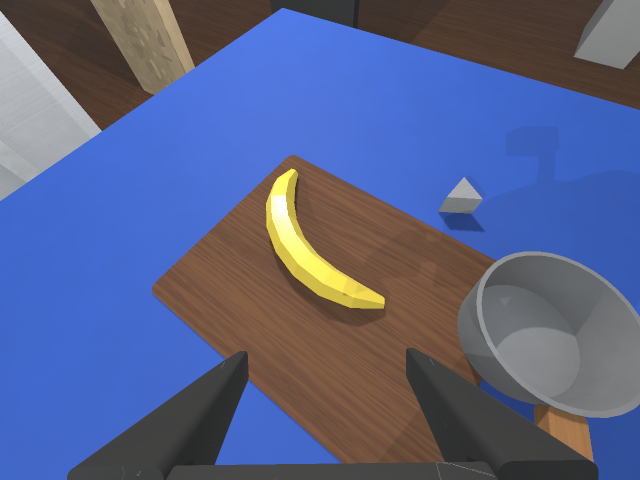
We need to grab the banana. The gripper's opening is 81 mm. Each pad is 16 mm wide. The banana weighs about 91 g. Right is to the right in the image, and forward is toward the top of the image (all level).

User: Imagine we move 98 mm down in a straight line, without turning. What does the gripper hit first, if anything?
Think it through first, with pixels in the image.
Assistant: Path of the gripper's tip: [326, 363] to [327, 376]
Height above the table: 96 mm to -3 mm
After 93 mm, a finger hits the table at [275, 387].
Answer: The table
